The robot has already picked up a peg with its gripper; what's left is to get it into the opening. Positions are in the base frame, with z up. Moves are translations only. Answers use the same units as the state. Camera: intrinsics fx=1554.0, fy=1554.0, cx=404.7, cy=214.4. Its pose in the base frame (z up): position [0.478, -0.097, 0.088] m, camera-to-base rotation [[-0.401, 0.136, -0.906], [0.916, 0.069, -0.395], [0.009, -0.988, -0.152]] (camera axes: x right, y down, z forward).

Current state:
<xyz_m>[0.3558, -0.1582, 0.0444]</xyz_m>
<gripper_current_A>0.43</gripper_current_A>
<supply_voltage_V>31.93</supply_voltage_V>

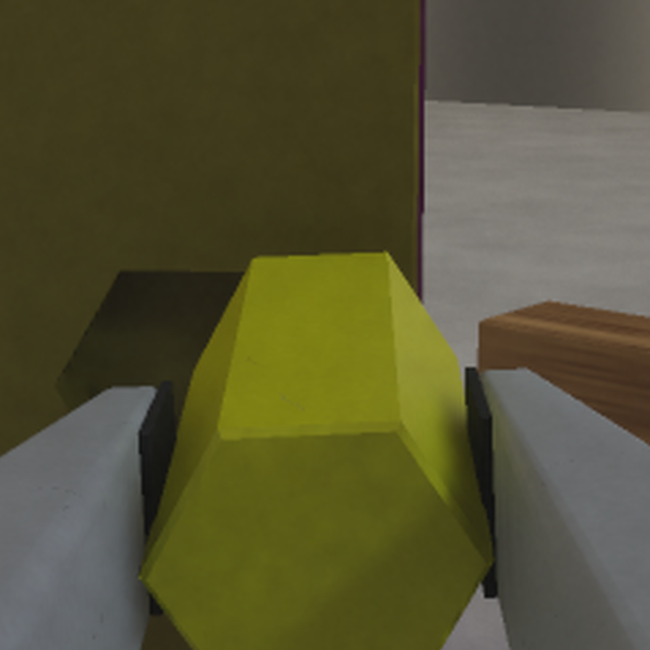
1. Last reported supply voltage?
31.93 V
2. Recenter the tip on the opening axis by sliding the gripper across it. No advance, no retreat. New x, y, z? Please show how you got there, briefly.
Now at [0.3558, -0.1582, 0.0444]
Move by [0.0066, -0.0137, -0.0055]
x: 0.3558 + 0.0066 = 0.3624
y: -0.1582 - 0.0137 = -0.1719
z: 0.0444 - 0.0055 = 0.0389
Answer: [0.3624, -0.1719, 0.0389]
